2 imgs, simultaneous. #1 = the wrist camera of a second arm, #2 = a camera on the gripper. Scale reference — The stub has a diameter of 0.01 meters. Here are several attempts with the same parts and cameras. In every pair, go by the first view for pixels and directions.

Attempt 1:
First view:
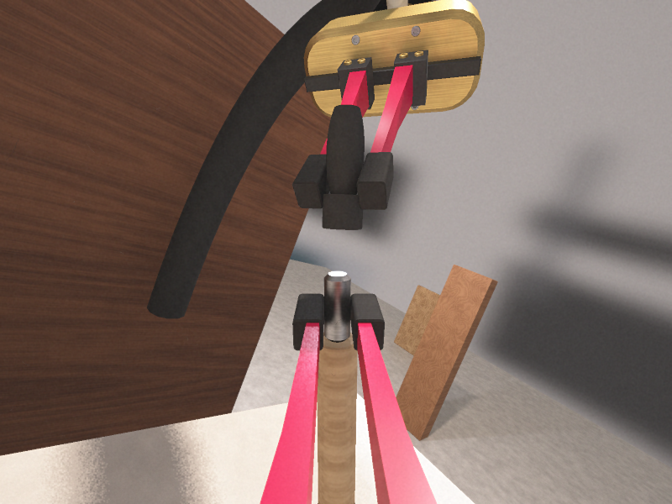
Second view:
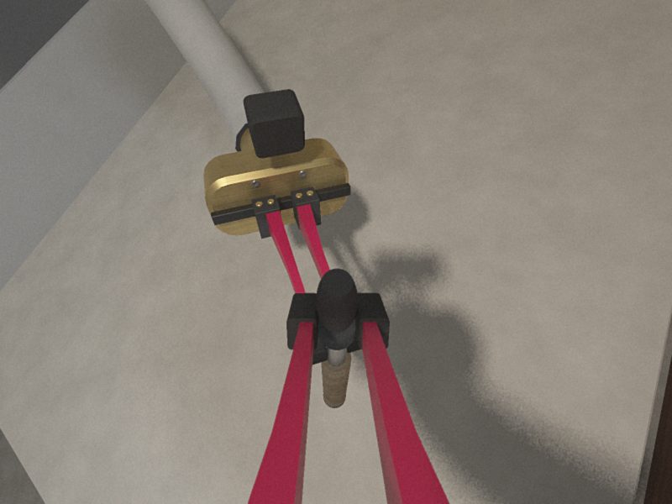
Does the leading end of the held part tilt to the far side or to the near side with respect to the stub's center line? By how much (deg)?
Near side, 4°
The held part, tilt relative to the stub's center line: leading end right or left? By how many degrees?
Left, 2°
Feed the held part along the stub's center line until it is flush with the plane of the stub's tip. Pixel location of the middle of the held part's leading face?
(341, 271)

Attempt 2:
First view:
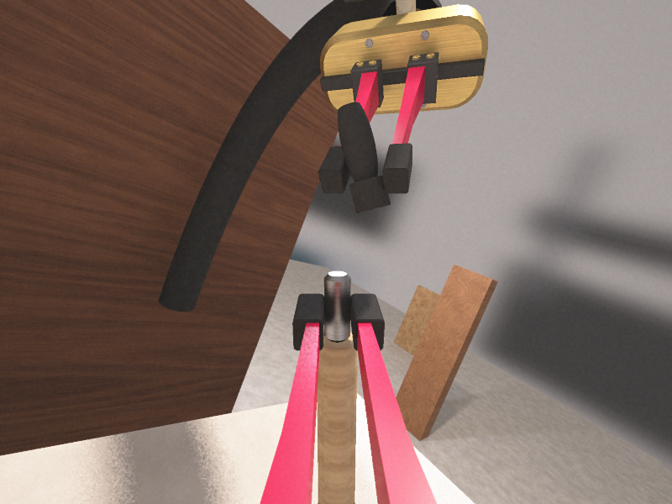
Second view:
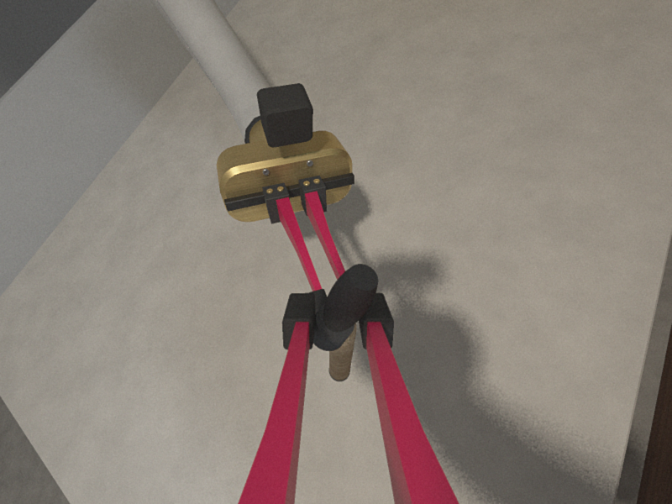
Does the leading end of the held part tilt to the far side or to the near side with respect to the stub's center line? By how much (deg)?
Near side, 3°
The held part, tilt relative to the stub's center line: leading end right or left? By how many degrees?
Right, 15°
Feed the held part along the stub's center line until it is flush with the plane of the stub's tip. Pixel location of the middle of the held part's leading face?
(372, 261)

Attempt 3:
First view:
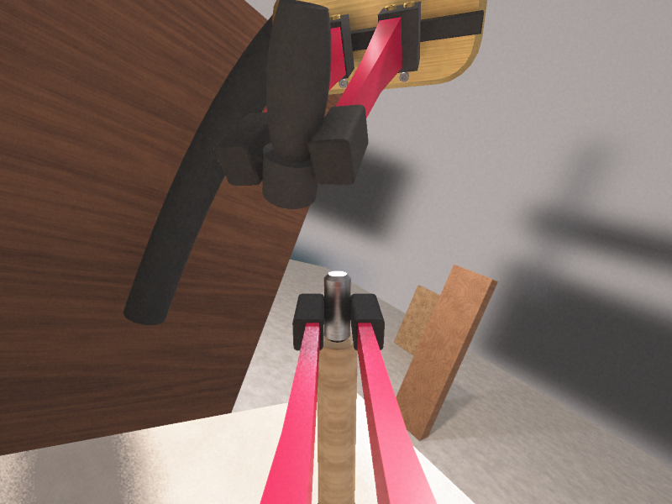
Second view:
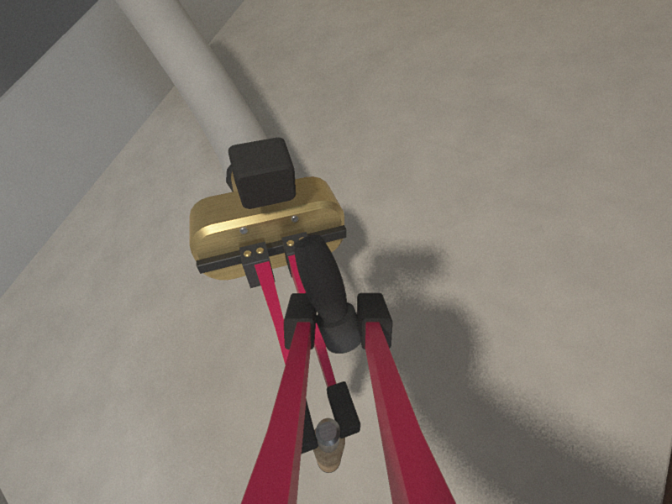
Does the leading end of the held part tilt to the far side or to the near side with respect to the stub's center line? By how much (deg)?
Far side, 32°
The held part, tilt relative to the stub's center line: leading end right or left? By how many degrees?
Left, 8°
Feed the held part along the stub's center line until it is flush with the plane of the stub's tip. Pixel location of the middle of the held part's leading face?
(292, 294)

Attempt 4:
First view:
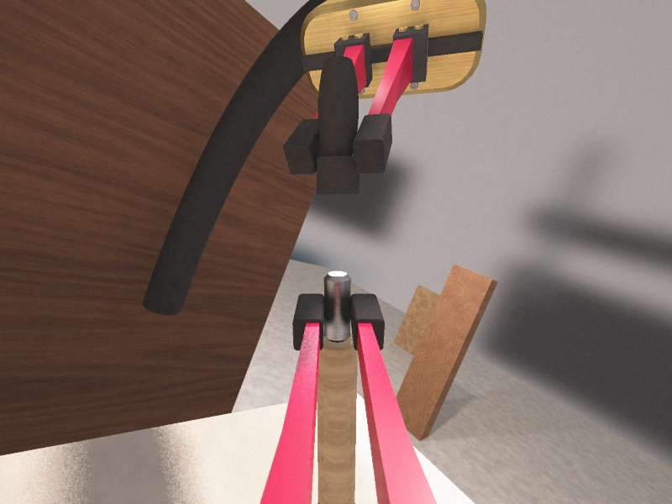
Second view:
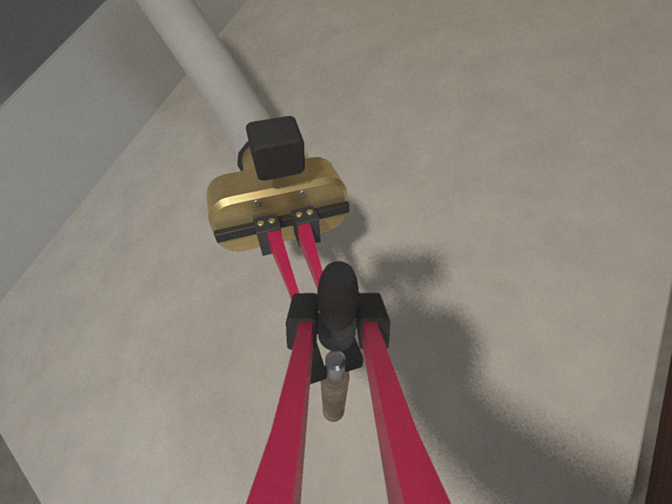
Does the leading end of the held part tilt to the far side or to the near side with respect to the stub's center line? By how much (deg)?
0°
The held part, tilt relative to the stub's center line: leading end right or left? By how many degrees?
0°
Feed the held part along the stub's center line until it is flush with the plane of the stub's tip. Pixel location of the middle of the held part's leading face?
(337, 273)
